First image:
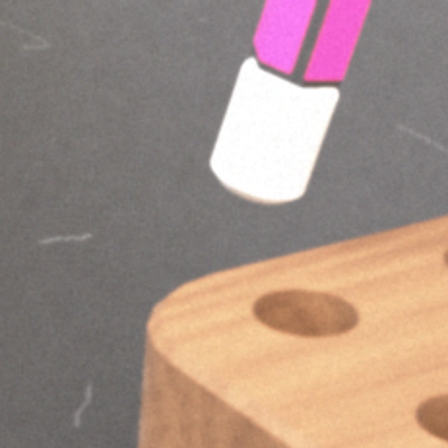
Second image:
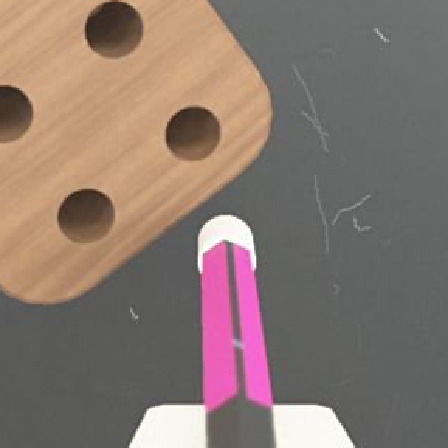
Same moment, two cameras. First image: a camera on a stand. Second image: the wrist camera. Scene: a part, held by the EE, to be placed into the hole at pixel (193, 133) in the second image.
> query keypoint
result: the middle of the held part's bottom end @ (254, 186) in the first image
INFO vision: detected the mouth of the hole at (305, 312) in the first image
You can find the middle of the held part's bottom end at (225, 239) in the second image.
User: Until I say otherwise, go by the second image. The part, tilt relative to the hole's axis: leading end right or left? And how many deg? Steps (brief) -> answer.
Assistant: Leading end at (225, 239)
50 mm back along its center line: (237, 394)
If it were straight, that would be at (336, 393)
The difference has a component of 96.5 px left
At about 8.87 px/mm, that's 96.5 / 8.87 = 10.9 mm
Its back end leans asin(10.9 / 50) = 13° that way, so its leading end points right
Answer: Right, 13°
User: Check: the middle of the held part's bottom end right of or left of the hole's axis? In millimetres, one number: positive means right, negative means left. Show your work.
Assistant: Leading end at (225, 239), hole at (193, 133)
Gap along the axis ≈ 3.8 mm
Pushed straight in, it lands at (219, 231)
Its miss has a component of 26.3 px right
Scale that way ≈ 6.49 px/mm
Offset = 26.3 / 6.49 = 4.1 mm
Answer: 4.1
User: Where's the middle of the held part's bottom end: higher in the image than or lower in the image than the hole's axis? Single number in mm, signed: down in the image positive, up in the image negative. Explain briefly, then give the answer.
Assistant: Leading end at (225, 239), hole at (193, 133)
Gap along the axis ≈ 3.8 mm
Pushed straight in, it lands at (219, 231)
Its miss has a component of 98.9 px down in the image
Scale that way ≈ 6.38 px/mm
Offset = 98.9 / 6.38 = 15.5 mm
Answer: 15.5
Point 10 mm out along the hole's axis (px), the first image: (319, 195)
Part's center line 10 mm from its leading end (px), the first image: (292, 76)
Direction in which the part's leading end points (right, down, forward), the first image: [-0.26, 0.80, 0.53]
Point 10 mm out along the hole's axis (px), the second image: (208, 151)
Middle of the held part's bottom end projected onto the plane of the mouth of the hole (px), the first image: (250, 228)
